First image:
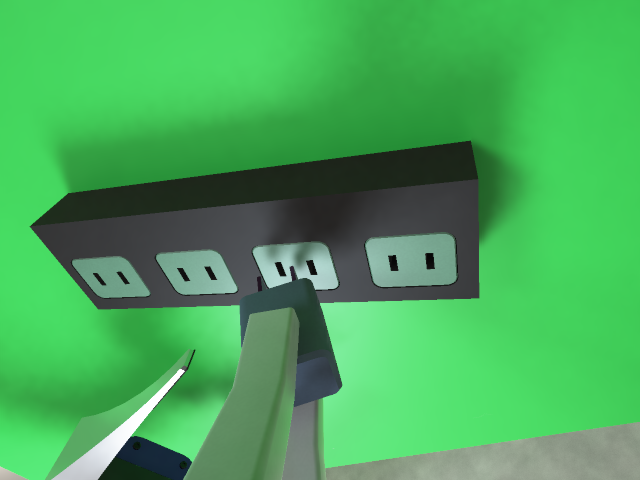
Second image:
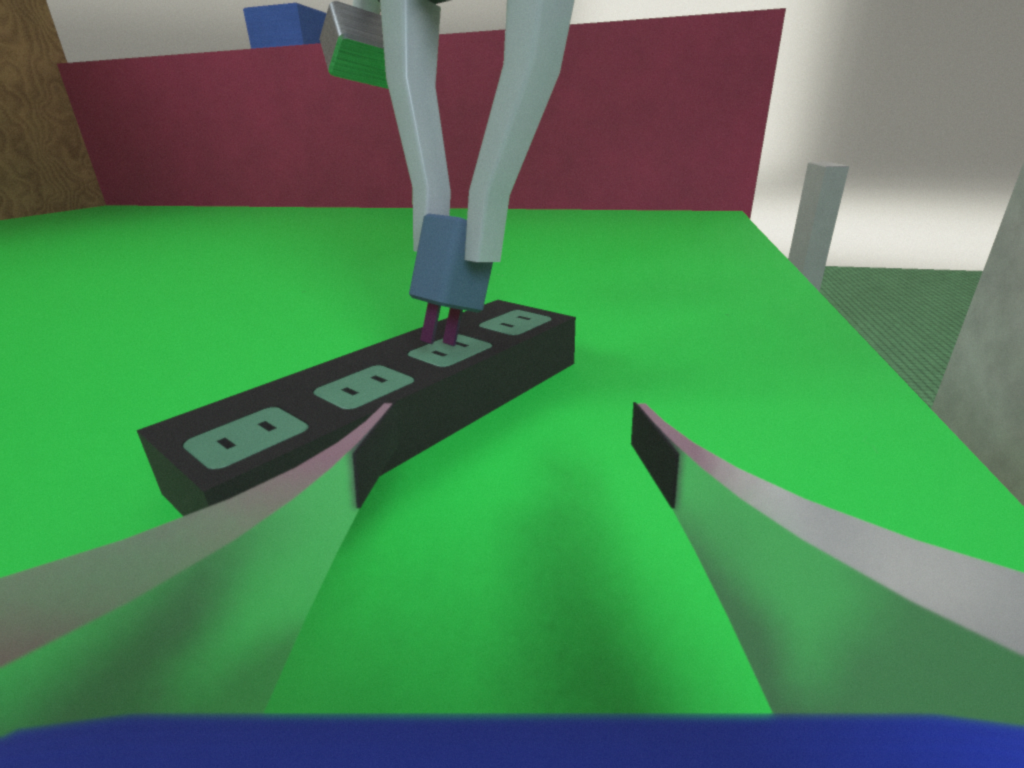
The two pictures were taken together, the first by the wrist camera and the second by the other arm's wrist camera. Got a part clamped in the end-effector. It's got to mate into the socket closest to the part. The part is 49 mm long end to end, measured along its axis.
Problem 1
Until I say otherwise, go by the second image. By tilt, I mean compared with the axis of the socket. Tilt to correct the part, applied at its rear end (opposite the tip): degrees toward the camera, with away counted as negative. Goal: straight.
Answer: 14.3°
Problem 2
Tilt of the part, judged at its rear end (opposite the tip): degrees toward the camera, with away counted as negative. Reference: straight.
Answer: -14.3°
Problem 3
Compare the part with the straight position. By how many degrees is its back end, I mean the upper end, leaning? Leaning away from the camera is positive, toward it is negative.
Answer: +14.3°
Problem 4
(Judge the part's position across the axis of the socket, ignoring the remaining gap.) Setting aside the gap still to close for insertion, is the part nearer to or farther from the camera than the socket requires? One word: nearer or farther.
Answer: nearer
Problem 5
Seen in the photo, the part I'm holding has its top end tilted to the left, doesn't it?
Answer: No
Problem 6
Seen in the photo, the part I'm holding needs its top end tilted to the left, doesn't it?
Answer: Yes
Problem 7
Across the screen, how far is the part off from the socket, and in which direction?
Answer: 4.9 mm to the left
